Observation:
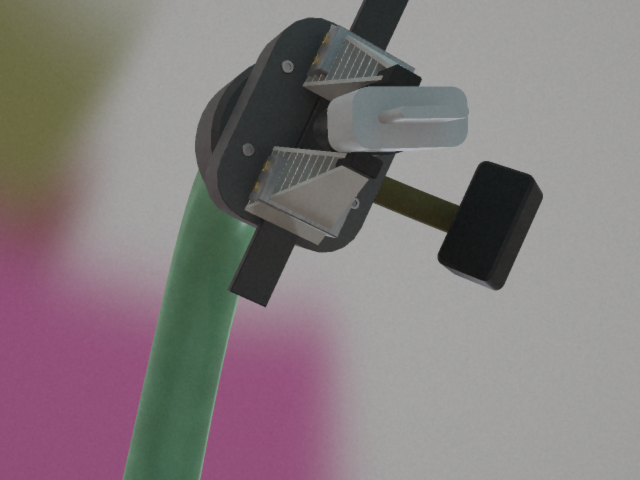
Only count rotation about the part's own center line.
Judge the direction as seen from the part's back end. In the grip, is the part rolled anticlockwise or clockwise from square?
clockwise
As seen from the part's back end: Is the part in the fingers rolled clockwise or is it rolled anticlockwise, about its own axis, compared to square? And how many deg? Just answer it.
28 deg clockwise
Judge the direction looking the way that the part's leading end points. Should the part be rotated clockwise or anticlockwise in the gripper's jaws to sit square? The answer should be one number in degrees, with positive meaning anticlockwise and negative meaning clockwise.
+28
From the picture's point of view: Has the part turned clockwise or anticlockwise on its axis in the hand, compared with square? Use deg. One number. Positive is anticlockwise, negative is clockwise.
+28
